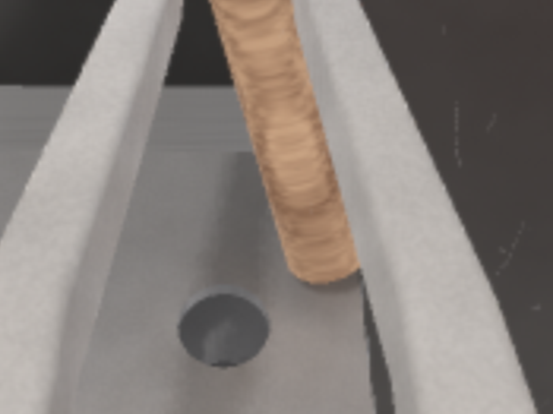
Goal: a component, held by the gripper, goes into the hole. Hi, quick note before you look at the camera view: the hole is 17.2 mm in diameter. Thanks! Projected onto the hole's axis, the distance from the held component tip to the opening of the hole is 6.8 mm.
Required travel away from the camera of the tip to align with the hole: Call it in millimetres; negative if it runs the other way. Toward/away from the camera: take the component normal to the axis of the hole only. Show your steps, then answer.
Tip at [327, 252], hole at [223, 324]
Gap along the axis ≈ 6.8 mm
Pushed straight in, it lands at [326, 276]
Its miss has a component of 52.7 px away from the camera
Scale that way ≈ 4.62 px/mm
Offset = 52.7 / 4.62 = 11.4 mm
Final answer: -11.4
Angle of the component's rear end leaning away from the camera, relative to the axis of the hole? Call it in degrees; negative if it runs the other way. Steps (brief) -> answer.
If it were straight, the component would be seen about 40° from end-on
It's seen about 52° from end-on
Its rear end leans 52 - 40 = 12° away from the camera, so its tip points toward the camera
Final answer: 12
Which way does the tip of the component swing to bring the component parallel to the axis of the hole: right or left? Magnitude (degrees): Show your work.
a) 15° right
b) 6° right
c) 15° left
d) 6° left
Tip at [327, 252]
50 mm back along its center line: [262, 21]
If it were straight, that would be at [337, 47]
The difference has a component of 74.7 px left
At about 5.71 px/mm, that's 74.7 / 5.71 = 13.1 mm
Its rear end leans asin(13.1 / 50) = 15° that way, so its tip points right
Final answer: c
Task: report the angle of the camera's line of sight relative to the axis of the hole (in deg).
37
